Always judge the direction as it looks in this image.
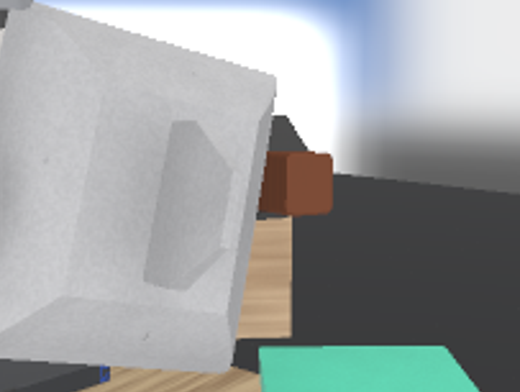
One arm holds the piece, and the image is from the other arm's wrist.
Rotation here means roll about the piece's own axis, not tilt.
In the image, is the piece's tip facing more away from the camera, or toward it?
toward
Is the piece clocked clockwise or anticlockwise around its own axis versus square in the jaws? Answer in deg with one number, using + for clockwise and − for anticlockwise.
12
